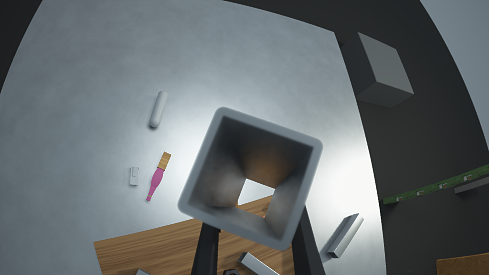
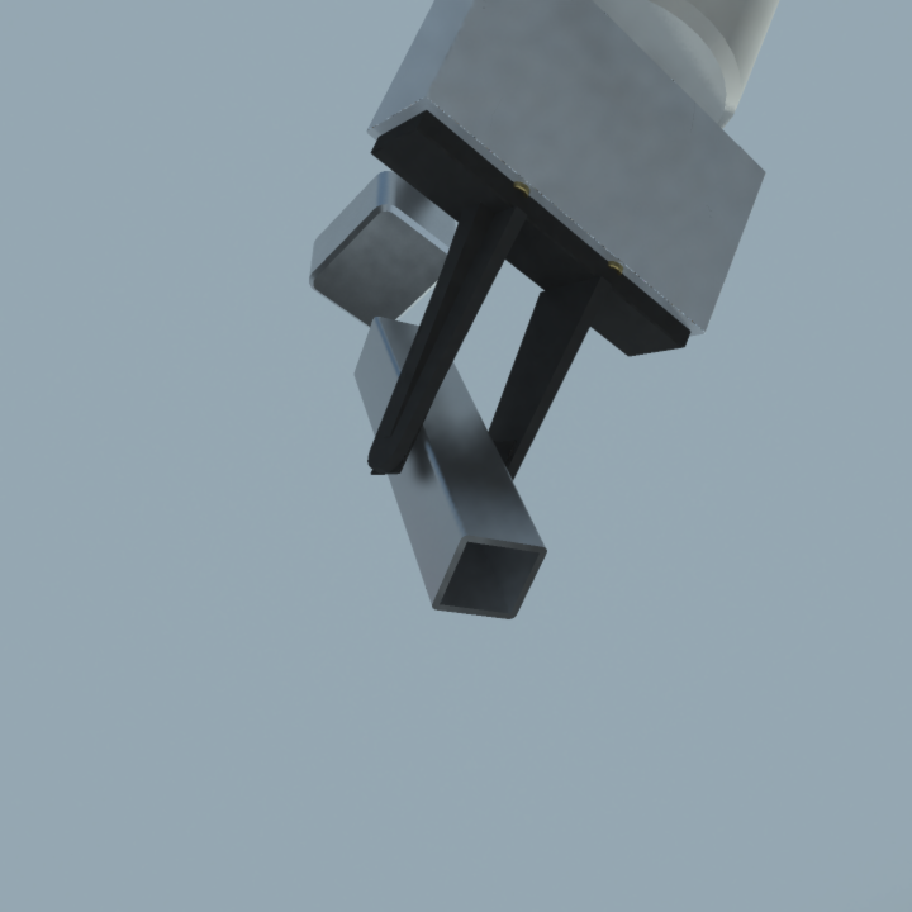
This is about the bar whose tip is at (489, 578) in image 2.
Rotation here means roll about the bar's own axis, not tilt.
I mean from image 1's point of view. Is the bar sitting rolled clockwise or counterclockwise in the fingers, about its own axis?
Clockwise
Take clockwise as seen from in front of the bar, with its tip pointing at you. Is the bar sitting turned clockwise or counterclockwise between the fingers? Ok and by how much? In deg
Counterclockwise, 21 deg
